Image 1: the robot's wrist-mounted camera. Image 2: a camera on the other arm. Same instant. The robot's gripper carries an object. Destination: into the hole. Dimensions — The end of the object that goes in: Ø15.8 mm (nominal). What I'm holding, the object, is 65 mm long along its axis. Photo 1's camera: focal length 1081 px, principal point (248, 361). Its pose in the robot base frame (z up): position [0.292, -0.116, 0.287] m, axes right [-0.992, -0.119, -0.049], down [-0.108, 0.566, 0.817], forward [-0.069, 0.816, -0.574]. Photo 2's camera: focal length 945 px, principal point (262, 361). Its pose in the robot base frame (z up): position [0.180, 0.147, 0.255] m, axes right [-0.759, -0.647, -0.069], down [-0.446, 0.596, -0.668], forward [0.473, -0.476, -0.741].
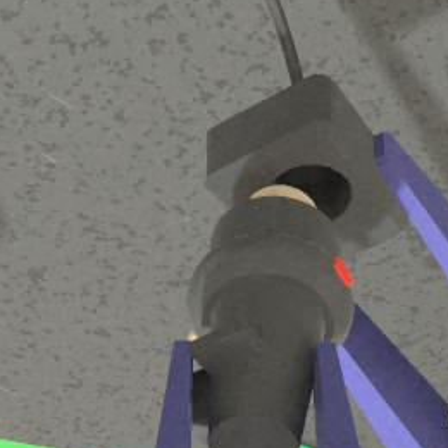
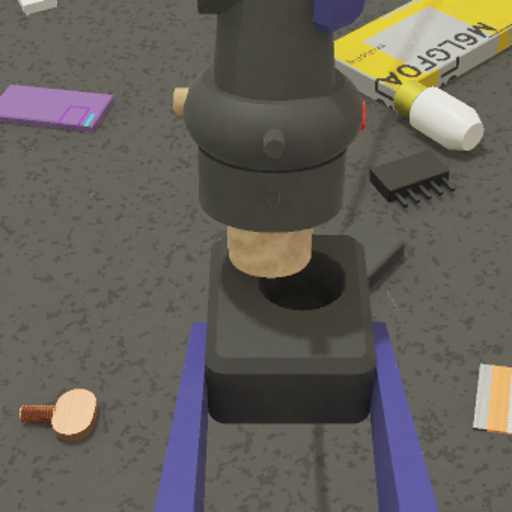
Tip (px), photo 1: (280, 215)
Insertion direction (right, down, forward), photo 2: [0.00, 0.67, 0.74]
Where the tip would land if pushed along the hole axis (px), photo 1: (280, 203)
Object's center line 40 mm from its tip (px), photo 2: (274, 48)
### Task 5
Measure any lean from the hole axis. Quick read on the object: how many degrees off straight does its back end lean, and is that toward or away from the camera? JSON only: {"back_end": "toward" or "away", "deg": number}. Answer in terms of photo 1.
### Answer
{"back_end": "toward", "deg": 10}
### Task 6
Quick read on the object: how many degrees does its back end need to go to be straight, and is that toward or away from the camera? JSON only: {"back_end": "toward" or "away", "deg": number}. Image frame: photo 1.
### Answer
{"back_end": "away", "deg": 10}
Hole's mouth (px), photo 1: (310, 196)
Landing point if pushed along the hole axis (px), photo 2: (269, 271)
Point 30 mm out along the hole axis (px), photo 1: (316, 306)
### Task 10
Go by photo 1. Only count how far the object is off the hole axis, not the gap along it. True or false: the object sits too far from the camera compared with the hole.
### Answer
True
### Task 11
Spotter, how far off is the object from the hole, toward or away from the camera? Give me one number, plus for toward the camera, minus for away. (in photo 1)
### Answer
-1.4 mm
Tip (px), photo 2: (269, 257)
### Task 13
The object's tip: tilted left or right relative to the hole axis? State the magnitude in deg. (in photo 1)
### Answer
Right, 5°
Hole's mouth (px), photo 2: (301, 278)
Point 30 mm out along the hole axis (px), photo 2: (306, 148)
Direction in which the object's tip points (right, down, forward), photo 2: [-0.01, 0.80, 0.59]
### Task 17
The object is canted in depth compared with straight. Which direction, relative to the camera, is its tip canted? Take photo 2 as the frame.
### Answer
Toward the camera
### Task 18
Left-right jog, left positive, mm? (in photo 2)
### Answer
-6.2 mm
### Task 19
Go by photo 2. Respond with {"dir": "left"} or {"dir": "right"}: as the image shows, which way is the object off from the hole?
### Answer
{"dir": "left"}
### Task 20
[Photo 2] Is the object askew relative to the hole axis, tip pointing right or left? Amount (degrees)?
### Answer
0°
